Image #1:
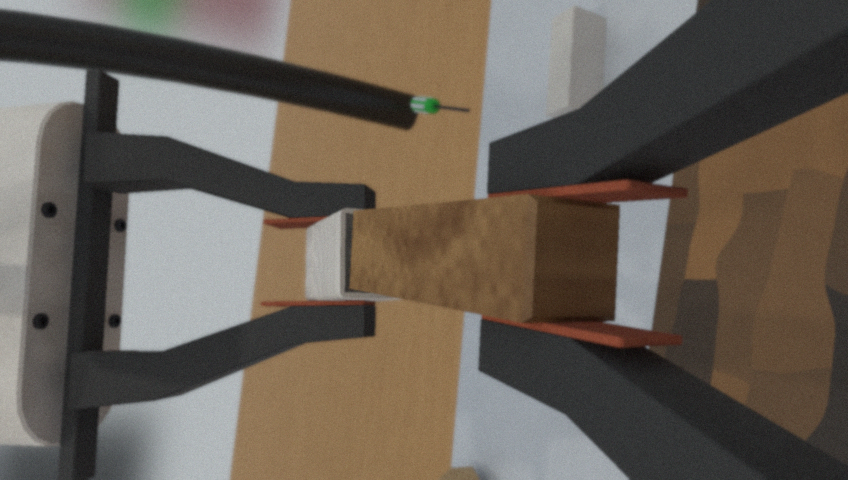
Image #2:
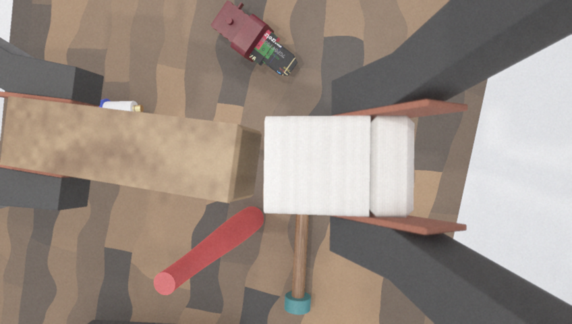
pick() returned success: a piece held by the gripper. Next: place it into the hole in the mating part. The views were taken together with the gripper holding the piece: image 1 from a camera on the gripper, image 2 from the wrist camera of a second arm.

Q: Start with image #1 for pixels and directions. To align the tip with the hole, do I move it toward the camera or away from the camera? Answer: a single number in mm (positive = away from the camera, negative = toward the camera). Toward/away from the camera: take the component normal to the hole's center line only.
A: 1.8

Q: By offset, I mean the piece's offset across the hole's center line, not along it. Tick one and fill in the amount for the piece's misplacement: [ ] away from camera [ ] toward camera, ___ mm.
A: Toward camera, 1.8 mm

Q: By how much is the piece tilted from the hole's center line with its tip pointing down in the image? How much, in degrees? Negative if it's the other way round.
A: -8

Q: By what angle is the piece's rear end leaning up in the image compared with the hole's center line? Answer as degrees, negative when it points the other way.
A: -8

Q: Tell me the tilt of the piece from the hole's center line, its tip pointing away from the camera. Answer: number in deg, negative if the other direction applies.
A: -1

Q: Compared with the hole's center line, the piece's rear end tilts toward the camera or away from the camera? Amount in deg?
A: Away, 1 degree
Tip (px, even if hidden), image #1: [385, 251]
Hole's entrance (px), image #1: [382, 254]
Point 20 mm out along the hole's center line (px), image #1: [414, 245]
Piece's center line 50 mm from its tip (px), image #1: [502, 257]
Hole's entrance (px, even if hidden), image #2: [273, 164]
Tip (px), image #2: [248, 164]
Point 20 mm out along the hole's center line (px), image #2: [201, 163]
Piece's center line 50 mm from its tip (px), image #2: [85, 140]
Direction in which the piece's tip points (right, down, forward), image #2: [0.97, 0.14, -0.22]
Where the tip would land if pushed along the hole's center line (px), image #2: [272, 164]
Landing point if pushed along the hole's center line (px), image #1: [375, 253]

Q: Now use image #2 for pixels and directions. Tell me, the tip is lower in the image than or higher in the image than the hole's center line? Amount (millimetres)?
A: 0.0 mm
